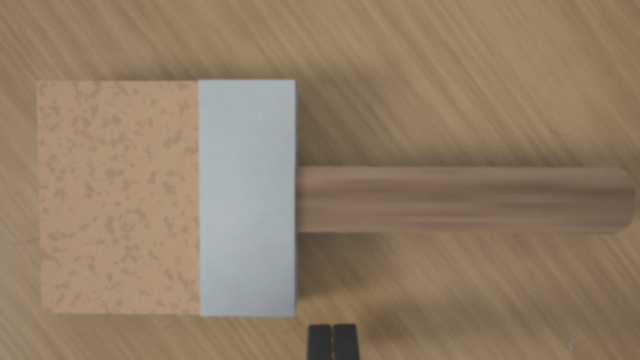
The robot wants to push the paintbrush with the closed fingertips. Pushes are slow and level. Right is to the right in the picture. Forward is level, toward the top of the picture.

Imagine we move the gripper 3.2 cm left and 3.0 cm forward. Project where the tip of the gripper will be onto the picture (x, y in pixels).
[221, 238]

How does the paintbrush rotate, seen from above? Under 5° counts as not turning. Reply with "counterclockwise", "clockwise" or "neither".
clockwise
